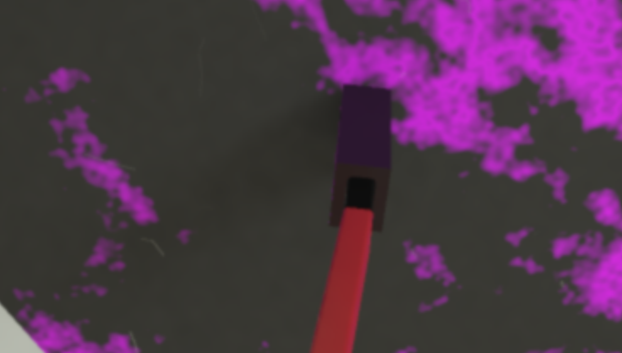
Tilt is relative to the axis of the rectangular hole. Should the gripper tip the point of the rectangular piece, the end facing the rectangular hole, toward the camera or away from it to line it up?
Toward the camera

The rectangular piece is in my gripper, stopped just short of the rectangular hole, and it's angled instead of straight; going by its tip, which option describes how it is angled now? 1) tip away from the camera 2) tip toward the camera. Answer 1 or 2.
1

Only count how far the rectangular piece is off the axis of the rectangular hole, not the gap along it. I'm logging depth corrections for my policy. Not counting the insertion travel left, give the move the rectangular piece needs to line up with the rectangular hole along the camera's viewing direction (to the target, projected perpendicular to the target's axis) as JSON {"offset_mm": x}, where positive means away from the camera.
{"offset_mm": 16.8}

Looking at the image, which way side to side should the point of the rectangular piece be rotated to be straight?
Left

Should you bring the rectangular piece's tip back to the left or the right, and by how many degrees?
The left, 4°

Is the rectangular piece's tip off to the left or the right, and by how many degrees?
The right, 4°
